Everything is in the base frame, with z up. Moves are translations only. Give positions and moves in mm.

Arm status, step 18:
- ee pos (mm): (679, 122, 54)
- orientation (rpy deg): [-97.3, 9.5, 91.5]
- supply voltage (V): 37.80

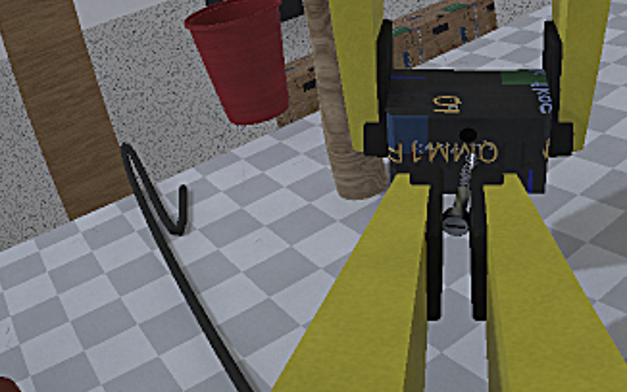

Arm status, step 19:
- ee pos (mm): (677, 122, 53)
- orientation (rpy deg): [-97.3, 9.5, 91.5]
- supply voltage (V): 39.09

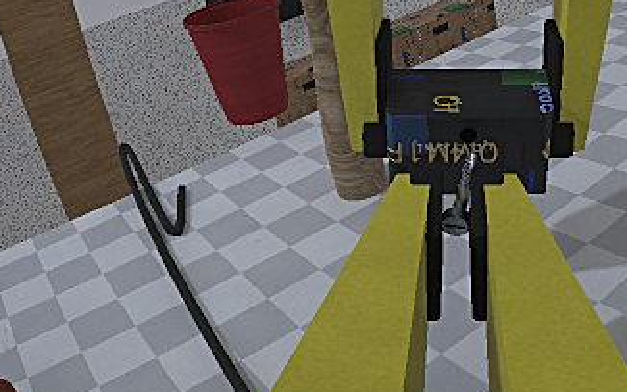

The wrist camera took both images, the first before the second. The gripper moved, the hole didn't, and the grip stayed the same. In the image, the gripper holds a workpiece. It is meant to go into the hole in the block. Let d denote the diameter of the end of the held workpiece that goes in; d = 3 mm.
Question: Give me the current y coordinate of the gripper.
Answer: 122 mm
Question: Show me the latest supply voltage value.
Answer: 39.09 V
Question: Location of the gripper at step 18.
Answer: (679, 122, 54)
